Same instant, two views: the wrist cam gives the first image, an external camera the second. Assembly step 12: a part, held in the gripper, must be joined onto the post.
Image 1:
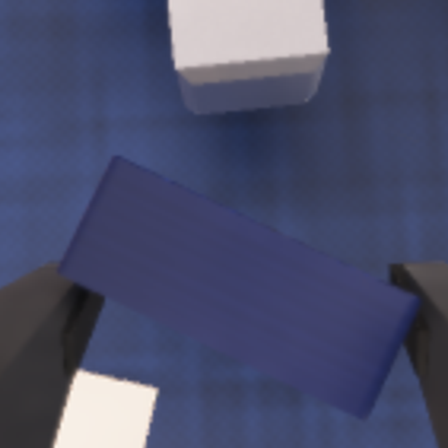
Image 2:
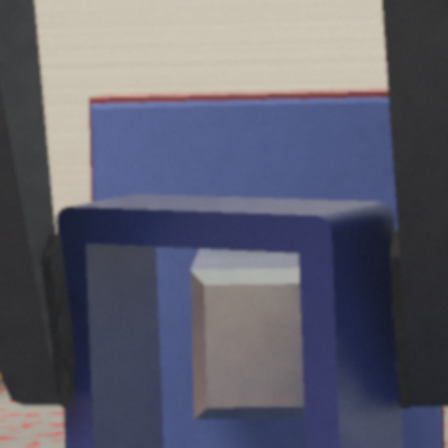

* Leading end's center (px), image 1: [264, 235]
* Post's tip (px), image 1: [252, 94]
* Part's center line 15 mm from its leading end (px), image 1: [220, 328]
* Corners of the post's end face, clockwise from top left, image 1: [191, 84], [315, 71], [306, 103], [198, 114]
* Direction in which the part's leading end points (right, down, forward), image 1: [0.43, -0.90, 0.08]
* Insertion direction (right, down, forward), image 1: [-0.11, -0.99, 0.13]
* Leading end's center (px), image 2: [260, 355]
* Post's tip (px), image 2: [267, 345]
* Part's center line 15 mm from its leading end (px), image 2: [199, 374]
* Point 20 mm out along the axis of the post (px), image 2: [266, 363]
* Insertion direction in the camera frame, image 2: [0.08, 0.02, 1.00]
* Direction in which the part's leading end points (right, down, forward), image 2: [0.59, -0.04, 0.81]
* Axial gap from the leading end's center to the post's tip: 22 mm
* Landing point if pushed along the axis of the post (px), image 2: [261, 336]
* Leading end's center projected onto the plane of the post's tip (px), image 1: [248, 92]
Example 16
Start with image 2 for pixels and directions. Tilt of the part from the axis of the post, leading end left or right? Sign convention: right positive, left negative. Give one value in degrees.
32
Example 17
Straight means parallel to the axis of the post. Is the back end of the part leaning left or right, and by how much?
Left, 32°
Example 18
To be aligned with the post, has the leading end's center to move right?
Yes
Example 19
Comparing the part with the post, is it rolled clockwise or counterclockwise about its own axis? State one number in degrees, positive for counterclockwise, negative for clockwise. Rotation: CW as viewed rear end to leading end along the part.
0
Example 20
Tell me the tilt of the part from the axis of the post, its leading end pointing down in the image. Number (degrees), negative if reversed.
-3
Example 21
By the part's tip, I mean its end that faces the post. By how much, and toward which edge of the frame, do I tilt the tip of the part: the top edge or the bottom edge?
3° toward the bottom edge
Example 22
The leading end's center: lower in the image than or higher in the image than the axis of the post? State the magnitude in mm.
Higher, 1 mm
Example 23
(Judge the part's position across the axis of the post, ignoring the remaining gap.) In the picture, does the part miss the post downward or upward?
It misses upward in the picture.
